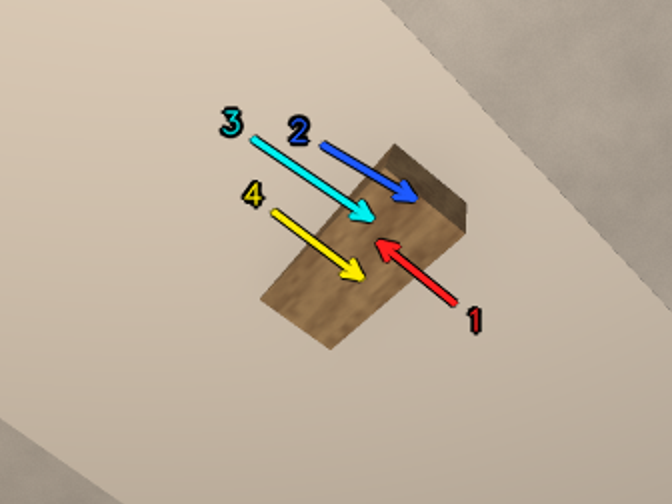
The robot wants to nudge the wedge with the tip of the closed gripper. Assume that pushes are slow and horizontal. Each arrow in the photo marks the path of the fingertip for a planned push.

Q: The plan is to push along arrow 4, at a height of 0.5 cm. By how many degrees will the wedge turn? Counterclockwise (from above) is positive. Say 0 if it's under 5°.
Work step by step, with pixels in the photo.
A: The push goes from [274, 212] to [360, 277].
In the photo, it goes mostly right.
The center of mass is at [376, 240]. Projected to the push's height, it's at [378, 235].
The push's line passes below the center of mass.
Pushing right, below the center of mass, turns it counterclockwise.
Answer: 43
